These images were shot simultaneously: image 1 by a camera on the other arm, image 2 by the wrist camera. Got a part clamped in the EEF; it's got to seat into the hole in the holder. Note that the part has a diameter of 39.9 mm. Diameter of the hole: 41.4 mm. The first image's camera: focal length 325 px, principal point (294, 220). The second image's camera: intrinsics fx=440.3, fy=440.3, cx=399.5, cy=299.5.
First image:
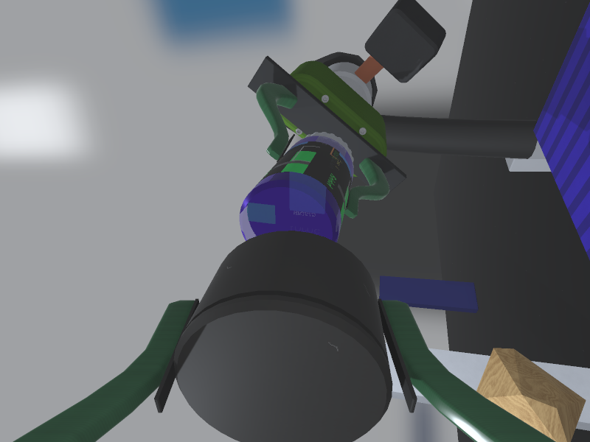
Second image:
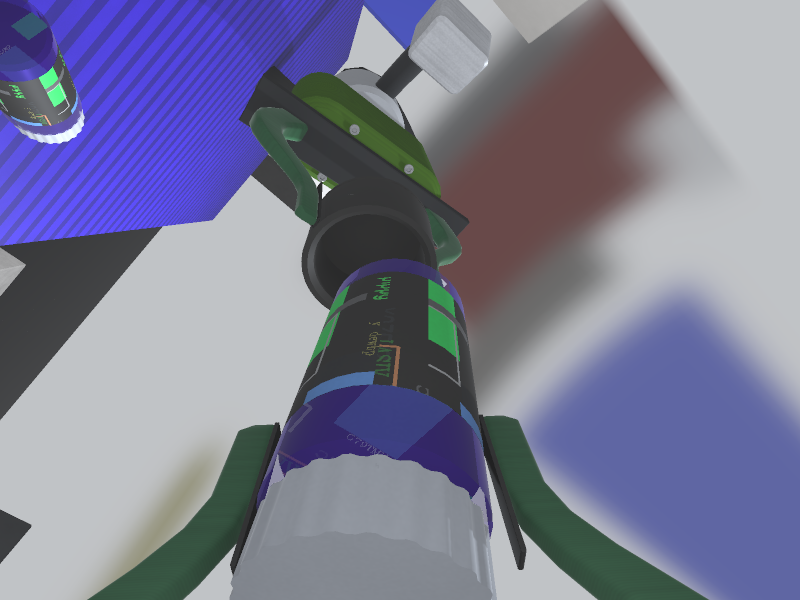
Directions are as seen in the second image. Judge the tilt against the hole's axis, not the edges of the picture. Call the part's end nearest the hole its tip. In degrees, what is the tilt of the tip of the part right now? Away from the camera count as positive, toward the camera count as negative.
+6.0°
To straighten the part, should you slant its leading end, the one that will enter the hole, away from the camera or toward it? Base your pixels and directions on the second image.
toward
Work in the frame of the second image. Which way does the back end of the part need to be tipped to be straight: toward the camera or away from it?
The back end needs to be tipped away from the camera.
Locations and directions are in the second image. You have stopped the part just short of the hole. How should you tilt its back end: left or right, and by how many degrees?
Right, 4.9°
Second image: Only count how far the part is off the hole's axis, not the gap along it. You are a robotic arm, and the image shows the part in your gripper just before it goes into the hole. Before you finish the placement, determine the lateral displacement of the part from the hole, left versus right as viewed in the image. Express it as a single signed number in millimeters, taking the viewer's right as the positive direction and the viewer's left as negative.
+9.8 mm
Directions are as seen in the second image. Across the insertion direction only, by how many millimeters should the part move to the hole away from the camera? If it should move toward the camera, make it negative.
+2.3 mm
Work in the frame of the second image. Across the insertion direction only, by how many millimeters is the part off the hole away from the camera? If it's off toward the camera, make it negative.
-2.3 mm
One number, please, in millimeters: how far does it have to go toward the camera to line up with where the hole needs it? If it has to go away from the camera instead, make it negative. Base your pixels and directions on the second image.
-2.3 mm
